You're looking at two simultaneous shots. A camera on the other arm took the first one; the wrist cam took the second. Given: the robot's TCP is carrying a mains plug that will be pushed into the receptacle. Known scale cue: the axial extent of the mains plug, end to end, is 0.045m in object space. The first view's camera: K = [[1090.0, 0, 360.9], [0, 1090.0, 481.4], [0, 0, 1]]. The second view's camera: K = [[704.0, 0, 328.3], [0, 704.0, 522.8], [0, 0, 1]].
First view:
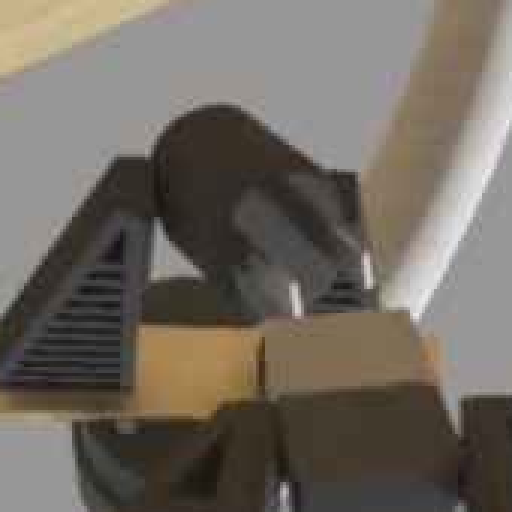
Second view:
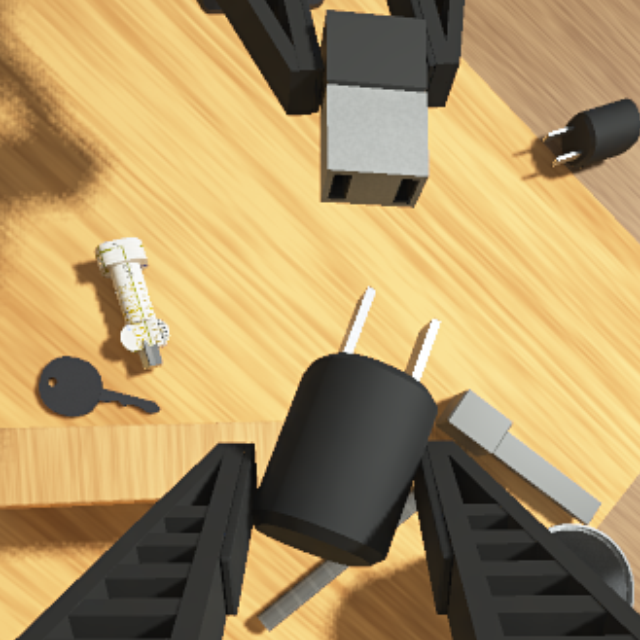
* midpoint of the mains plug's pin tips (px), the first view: (332, 286)
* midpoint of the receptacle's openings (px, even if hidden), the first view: (336, 348)
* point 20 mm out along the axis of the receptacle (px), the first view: (315, 272)
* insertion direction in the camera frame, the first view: [0.17, 0.64, -0.75]
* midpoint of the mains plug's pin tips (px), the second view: (399, 309)
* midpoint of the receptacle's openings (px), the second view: (373, 189)
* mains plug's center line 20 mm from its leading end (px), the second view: (361, 410)
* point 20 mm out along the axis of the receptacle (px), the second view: (374, 292)
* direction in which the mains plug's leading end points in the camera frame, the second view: [0.34, -0.93, 0.15]
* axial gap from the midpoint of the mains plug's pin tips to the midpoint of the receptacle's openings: 25.4 mm
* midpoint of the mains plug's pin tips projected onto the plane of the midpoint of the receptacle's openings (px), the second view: (396, 173)
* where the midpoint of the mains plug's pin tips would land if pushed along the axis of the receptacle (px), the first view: (360, 382)
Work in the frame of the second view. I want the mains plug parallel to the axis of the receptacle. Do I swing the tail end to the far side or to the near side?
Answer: far side
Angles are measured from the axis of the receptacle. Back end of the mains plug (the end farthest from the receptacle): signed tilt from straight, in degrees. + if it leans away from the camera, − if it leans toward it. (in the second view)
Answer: -6°
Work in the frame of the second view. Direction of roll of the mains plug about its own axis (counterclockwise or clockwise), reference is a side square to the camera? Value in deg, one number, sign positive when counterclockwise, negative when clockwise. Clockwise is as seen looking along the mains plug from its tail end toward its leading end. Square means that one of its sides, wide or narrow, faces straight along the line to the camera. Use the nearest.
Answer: -12
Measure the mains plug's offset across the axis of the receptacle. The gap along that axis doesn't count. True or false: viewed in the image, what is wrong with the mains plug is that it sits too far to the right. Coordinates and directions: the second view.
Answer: True
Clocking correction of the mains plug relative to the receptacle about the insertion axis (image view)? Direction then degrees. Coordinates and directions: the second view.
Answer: CCW 7 deg
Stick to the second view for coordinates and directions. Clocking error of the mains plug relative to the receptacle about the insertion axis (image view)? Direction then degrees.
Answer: CW 7 deg
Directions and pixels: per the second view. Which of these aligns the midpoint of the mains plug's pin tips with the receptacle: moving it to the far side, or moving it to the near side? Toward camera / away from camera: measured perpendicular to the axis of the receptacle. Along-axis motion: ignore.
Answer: far side
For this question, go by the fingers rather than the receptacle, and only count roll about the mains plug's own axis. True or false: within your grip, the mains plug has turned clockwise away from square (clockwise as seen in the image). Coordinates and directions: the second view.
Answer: True
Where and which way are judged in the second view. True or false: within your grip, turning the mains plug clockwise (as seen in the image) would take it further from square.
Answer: True
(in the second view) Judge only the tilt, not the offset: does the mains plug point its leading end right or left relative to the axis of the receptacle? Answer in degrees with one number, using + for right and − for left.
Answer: 20
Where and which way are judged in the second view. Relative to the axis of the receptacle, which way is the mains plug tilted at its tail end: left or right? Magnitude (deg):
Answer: left, 20°
